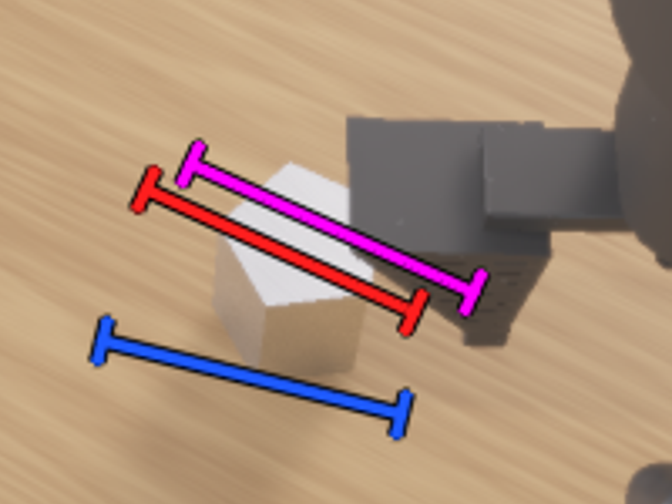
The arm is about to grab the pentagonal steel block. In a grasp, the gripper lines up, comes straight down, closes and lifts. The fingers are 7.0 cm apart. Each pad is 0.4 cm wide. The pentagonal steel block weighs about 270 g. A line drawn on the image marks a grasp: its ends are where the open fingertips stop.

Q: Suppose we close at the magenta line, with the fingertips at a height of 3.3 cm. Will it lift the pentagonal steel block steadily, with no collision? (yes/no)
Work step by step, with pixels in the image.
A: Open fingertips: (190, 164) and (473, 292)
Way in: clear.
The fingers overlap it by 0.6 cm from their tips.
Width at the pads: 2.8 cm
Once gripped, the pads press on it about 20° from head-on.
Weight: about 270 g
Center of mass: (299, 278), 0.8 cm horizontally from the middle of where it's gripped
The pads can hold that.
Answer: yes
